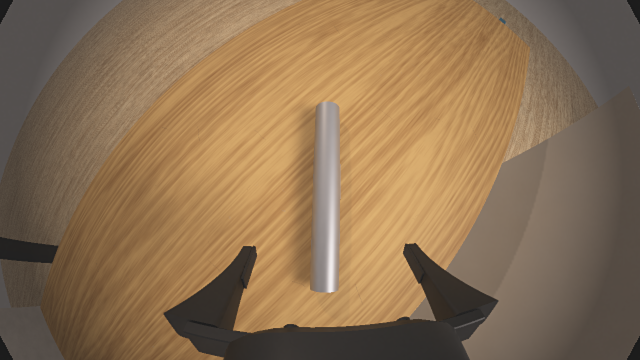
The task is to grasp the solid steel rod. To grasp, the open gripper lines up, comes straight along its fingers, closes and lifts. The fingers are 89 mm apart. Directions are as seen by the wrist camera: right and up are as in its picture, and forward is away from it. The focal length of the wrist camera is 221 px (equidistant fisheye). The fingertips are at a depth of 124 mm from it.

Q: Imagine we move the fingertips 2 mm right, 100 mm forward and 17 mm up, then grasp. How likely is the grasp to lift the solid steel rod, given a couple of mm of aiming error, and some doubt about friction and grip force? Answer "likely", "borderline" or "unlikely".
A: unlikely
